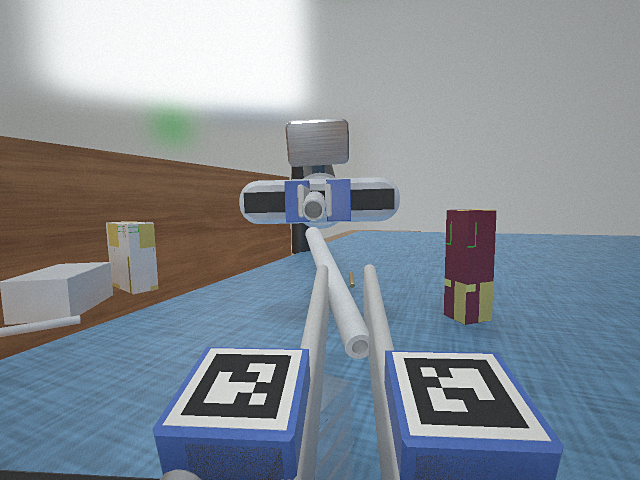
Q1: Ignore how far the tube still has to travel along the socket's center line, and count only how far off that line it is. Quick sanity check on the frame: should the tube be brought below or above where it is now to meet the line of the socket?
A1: Above
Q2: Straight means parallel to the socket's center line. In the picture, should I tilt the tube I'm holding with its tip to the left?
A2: No
